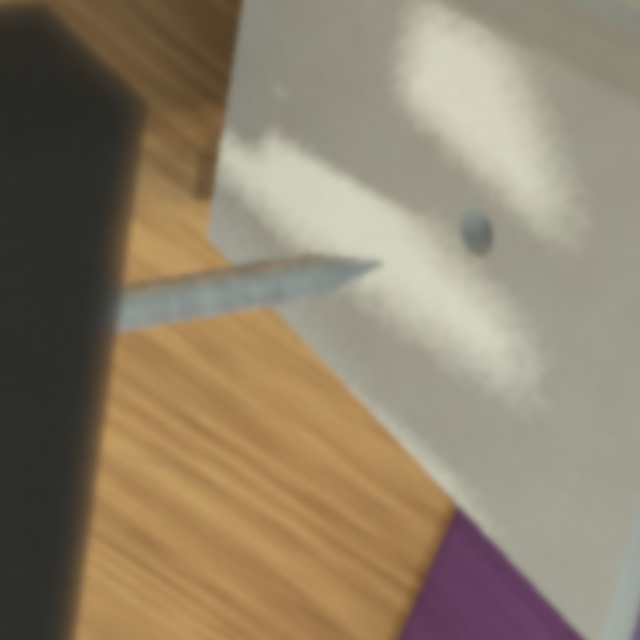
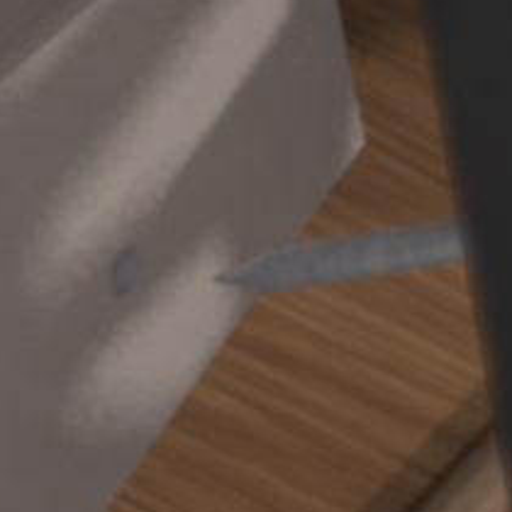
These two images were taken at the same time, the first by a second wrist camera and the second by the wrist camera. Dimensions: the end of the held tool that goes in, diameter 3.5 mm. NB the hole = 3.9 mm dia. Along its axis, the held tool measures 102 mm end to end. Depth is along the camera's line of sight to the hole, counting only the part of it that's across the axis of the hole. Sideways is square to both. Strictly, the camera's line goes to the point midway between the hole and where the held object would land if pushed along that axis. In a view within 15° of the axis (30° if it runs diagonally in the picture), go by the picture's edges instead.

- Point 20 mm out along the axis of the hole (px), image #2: (368, 264)
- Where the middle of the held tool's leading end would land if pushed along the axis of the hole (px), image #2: (103, 282)
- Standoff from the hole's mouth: 9 mm
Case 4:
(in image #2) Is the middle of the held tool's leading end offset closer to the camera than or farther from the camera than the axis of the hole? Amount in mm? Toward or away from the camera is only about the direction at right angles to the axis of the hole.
Closer, 3 mm
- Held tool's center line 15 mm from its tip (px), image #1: (190, 296)
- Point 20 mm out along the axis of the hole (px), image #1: (228, 237)
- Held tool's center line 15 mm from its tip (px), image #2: (393, 249)
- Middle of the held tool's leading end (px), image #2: (215, 279)
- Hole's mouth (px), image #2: (125, 270)
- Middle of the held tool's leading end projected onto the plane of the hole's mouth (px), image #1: (494, 260)
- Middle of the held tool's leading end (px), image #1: (380, 263)
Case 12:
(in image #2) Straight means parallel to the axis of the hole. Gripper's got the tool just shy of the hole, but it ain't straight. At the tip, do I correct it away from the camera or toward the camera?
Toward
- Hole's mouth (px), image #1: (476, 231)
